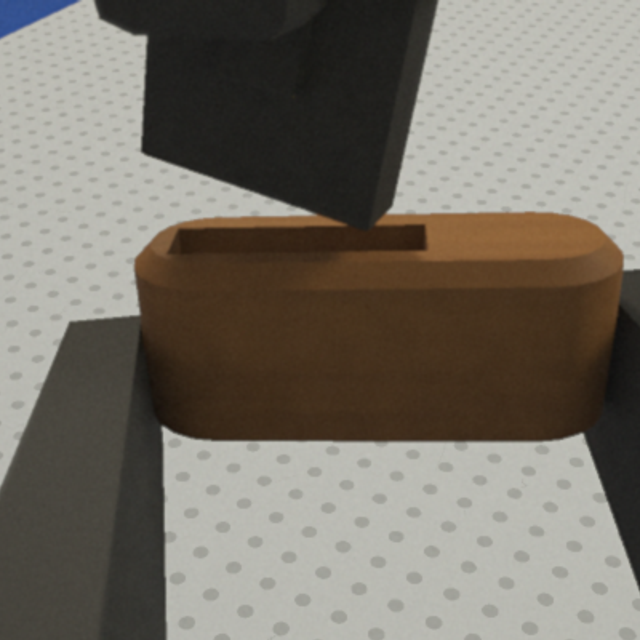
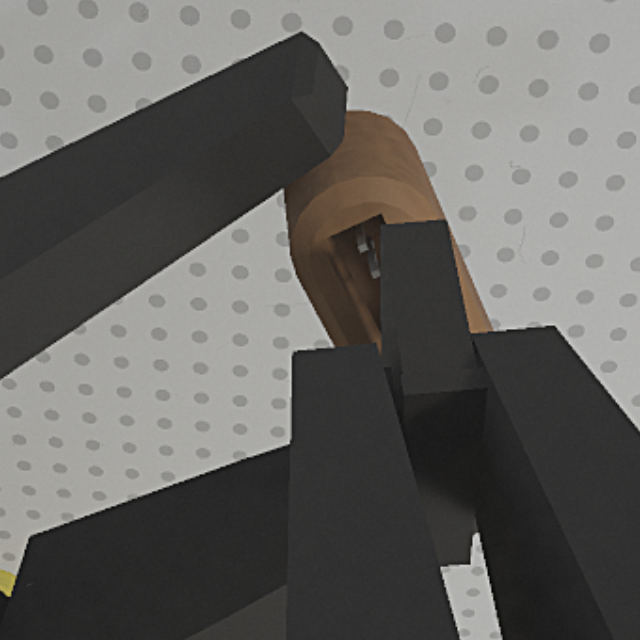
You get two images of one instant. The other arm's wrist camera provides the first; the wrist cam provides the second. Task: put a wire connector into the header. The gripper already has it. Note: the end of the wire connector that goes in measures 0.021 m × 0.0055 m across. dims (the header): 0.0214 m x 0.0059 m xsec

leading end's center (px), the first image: (265, 182)
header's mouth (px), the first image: (298, 238)
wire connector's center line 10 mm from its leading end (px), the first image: (281, 62)
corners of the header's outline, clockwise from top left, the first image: (178, 228), (425, 224), (428, 250), (166, 254)
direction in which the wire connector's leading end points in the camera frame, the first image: [-0.14, 0.77, 0.63]
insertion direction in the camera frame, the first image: [0.05, 0.84, 0.55]
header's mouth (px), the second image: (395, 320)
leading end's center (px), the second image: (411, 312)
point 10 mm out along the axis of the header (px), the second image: (409, 381)
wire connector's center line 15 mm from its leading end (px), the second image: (432, 441)
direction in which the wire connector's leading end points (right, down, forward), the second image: [-0.06, -0.80, 0.60]
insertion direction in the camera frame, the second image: [-0.06, -0.66, 0.75]
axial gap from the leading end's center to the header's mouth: 4.2 mm
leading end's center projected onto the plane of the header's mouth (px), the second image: (405, 288)
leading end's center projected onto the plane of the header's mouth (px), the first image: (267, 230)
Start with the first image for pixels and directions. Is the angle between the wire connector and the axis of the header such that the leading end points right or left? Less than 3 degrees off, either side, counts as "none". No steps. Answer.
left
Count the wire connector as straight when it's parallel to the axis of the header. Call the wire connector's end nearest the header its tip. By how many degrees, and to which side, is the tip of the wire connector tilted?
10.5° to the left
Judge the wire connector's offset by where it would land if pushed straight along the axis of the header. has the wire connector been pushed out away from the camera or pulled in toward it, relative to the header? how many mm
pushed out away from the camera, 2.3 mm
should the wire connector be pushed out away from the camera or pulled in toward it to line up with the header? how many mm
pulled in toward the camera, 2.3 mm
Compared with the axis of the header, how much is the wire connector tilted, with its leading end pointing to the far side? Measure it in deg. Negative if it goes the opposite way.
6.1
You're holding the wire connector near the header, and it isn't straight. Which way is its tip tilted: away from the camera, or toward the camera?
away
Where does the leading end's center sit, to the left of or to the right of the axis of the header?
left
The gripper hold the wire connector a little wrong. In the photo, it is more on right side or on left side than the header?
Left side
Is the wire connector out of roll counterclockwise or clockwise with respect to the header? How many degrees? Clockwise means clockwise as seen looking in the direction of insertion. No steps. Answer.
clockwise, 20.9 degrees
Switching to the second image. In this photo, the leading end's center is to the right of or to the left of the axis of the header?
right
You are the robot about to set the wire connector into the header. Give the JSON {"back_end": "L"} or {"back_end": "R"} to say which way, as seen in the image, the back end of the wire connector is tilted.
{"back_end": "L"}
